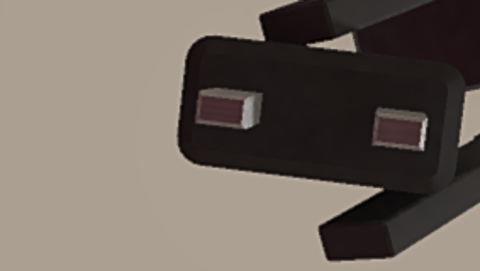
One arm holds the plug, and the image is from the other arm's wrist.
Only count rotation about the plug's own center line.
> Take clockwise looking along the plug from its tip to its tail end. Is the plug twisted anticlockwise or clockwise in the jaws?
Clockwise
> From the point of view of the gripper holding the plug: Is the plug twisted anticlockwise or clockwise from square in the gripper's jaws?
Anticlockwise
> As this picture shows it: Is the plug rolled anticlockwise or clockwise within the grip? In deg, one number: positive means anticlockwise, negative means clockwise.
-22
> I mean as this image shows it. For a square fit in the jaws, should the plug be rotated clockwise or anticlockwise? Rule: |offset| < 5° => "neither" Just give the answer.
Anticlockwise
